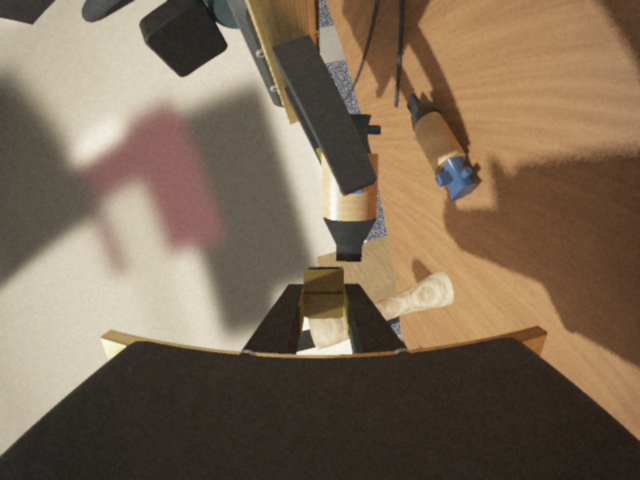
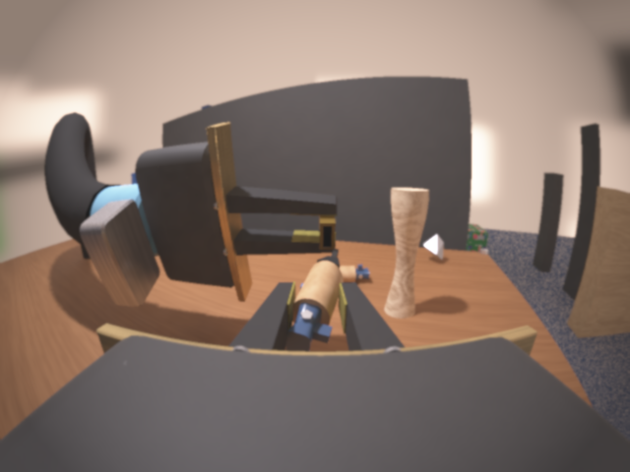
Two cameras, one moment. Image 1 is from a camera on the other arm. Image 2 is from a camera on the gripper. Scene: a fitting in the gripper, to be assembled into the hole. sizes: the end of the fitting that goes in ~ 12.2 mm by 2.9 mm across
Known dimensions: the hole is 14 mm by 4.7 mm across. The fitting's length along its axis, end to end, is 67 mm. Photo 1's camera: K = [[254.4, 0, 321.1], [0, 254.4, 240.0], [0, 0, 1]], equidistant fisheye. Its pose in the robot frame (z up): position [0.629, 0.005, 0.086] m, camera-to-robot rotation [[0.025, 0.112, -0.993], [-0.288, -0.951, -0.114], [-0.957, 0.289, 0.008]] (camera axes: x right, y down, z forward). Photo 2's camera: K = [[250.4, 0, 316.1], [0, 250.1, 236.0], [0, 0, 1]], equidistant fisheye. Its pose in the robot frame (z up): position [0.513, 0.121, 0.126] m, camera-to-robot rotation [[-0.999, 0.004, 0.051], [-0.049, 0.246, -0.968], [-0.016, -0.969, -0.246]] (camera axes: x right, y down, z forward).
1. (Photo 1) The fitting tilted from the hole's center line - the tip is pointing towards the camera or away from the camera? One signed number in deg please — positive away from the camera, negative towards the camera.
16
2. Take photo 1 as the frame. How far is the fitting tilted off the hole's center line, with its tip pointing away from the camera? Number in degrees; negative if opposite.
16
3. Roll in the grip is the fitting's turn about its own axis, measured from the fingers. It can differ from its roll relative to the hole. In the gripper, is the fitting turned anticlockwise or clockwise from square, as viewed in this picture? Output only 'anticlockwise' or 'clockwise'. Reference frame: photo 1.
clockwise
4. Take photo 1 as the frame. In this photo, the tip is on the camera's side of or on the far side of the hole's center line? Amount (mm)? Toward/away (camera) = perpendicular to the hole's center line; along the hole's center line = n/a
6 mm to the far side
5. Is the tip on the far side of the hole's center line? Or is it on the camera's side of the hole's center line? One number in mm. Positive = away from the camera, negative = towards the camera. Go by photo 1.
6
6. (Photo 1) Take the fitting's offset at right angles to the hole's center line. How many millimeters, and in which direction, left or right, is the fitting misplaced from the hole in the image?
12 mm, right
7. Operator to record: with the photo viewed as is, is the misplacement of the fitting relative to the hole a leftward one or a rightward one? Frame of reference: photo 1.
Rightward
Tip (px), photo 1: (348, 260)
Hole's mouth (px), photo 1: (323, 268)
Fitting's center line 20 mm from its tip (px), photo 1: (349, 220)
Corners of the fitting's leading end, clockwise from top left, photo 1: (336, 259), (360, 259), (360, 262), (336, 261)
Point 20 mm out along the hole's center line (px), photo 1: (323, 224)
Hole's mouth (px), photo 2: (327, 237)
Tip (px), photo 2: (335, 256)
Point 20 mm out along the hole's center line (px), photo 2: (328, 256)
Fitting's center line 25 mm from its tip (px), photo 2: (324, 282)
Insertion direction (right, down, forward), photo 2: [0.00, -0.51, 0.86]
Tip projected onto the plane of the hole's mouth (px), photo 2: (335, 254)
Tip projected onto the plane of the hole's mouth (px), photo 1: (348, 265)
